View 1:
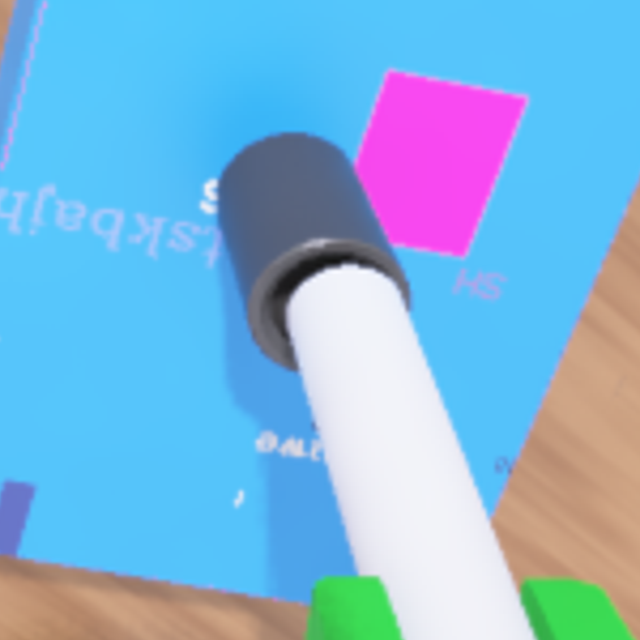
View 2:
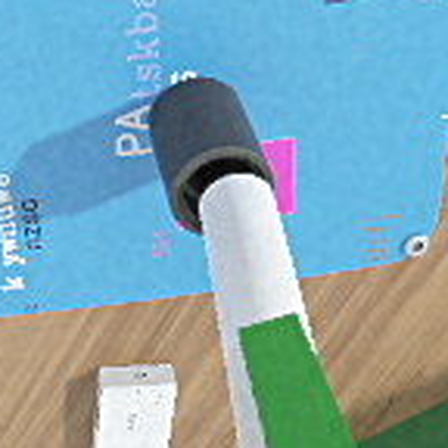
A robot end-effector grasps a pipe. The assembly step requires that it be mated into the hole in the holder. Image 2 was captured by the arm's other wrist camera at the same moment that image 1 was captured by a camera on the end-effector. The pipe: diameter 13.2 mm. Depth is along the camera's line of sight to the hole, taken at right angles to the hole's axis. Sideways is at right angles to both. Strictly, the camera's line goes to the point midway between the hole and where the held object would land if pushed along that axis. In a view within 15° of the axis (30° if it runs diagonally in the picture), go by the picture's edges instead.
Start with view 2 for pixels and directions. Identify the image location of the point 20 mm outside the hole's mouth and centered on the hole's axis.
(247, 263)

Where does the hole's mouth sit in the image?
(222, 194)

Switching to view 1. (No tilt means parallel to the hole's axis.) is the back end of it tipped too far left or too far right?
left

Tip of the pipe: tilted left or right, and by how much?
Right by 2°

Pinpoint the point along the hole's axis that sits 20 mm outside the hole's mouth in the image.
(371, 420)

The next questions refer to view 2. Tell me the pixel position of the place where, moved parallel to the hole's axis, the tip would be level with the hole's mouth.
(233, 195)

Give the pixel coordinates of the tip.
(236, 204)

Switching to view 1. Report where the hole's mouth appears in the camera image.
(330, 310)

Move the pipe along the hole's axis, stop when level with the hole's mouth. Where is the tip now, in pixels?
(338, 298)

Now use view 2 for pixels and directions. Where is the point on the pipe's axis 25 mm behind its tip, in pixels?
(257, 299)

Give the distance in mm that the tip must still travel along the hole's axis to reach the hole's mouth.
3 mm

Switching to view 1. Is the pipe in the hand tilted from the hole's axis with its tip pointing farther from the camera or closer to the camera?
closer

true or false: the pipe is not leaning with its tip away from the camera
true

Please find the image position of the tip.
(344, 313)
